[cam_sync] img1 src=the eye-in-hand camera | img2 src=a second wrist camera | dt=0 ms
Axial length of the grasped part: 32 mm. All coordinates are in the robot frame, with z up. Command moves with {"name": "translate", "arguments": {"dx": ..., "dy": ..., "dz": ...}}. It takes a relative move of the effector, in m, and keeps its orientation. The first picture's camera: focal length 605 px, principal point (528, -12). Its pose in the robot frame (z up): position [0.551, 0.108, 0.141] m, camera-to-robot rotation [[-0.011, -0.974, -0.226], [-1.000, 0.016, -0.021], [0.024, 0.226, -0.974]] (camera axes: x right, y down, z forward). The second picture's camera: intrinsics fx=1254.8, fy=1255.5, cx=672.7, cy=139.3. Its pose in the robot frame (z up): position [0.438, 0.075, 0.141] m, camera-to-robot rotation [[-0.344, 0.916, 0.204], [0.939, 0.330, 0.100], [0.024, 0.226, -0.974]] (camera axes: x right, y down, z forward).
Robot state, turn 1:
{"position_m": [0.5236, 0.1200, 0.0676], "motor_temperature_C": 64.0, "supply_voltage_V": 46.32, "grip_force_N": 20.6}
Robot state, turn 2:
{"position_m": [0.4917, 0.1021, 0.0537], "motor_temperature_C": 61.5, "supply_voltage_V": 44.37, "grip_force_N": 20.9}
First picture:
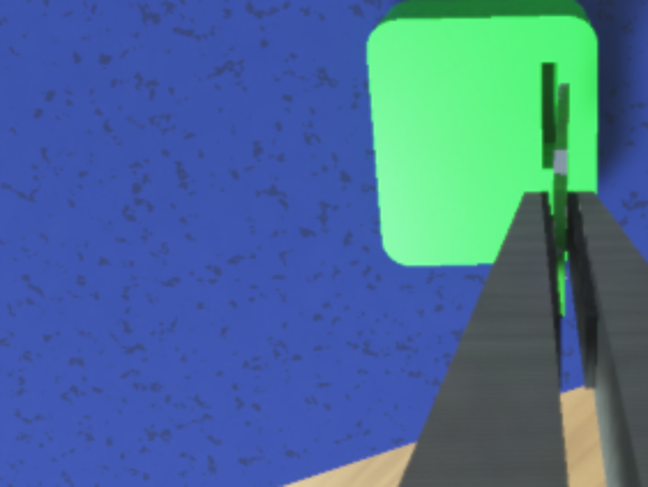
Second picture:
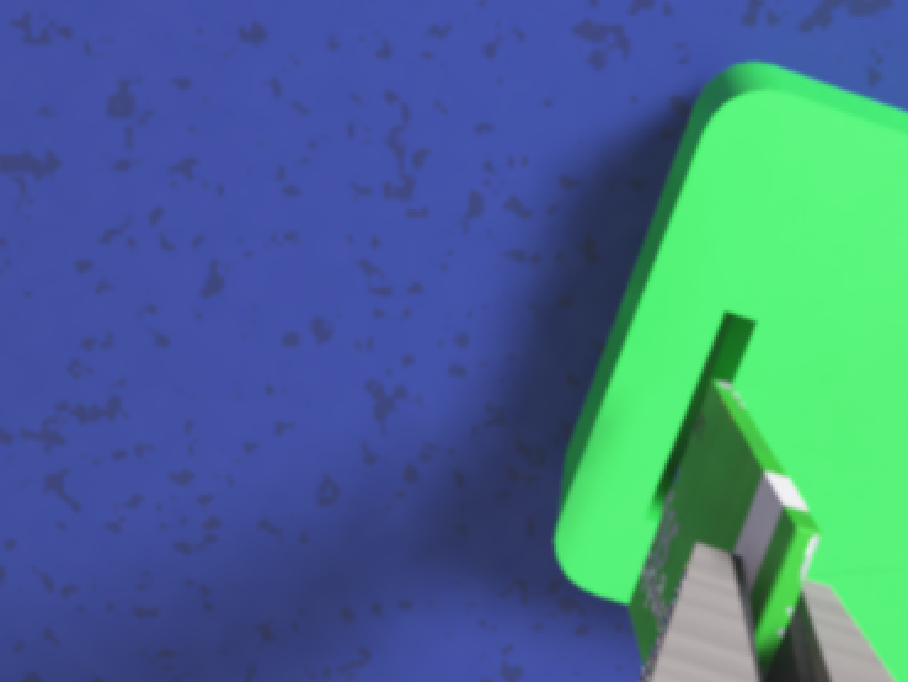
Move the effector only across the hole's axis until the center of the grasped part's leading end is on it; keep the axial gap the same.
{"name": "translate", "arguments": {"dx": -0.0021, "dy": 0.0020, "dz": 0.0000}}
